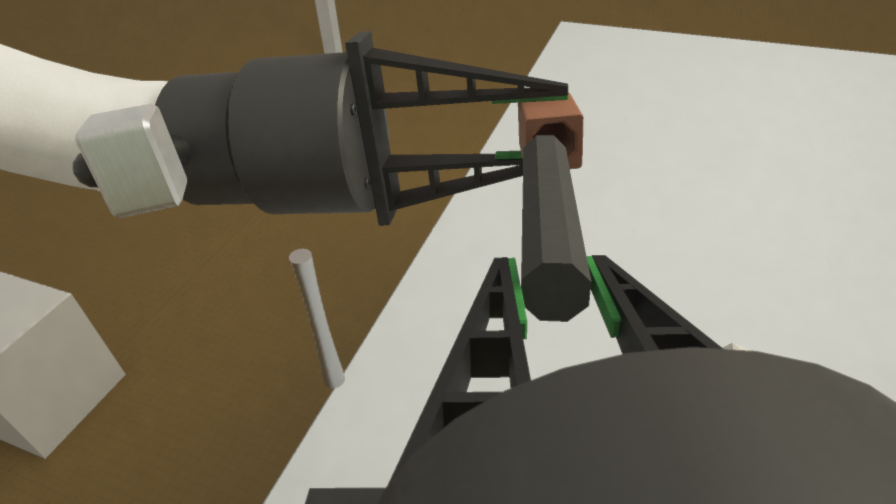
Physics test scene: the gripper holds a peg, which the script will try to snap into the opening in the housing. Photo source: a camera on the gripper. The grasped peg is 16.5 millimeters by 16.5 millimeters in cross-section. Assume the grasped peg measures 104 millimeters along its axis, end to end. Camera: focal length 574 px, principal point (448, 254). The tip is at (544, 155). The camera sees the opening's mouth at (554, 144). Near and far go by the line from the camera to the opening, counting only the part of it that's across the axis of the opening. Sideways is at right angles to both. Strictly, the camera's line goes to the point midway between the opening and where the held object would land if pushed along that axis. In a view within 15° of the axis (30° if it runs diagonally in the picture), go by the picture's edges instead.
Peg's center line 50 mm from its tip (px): (548, 205)
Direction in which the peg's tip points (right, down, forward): [0.12, -0.47, 0.88]
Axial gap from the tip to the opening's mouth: 6 mm
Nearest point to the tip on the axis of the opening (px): (556, 150)
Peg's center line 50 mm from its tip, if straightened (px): (564, 214)

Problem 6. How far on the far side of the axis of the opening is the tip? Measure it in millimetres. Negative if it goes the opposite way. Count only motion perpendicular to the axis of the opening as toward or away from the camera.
0

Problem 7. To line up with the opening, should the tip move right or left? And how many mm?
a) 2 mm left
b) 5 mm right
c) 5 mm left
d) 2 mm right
b

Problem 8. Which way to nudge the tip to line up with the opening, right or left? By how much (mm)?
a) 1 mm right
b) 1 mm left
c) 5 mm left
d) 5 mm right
d

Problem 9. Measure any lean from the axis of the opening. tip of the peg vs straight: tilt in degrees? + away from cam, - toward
+6°

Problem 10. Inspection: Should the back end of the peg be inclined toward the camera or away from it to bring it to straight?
The back end should be inclined 6° away from the camera.

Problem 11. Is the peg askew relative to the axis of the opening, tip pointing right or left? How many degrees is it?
Right, 4°

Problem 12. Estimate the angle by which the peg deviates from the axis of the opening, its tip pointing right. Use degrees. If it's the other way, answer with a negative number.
4
